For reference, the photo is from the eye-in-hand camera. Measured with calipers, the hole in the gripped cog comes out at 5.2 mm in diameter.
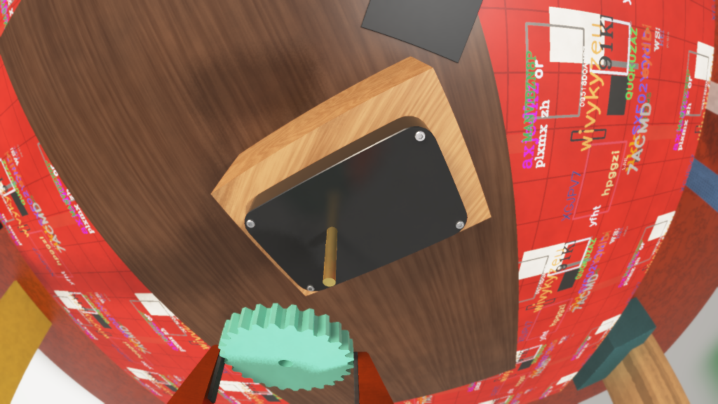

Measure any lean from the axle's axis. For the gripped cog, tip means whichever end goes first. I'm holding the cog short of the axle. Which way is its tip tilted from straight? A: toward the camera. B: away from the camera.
B

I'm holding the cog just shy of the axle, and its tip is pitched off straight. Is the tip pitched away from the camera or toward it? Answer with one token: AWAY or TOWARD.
AWAY

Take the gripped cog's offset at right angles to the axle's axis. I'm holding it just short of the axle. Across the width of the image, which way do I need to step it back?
To the right.

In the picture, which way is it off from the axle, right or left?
left

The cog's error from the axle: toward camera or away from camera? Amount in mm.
Away from camera, 11.1 mm.
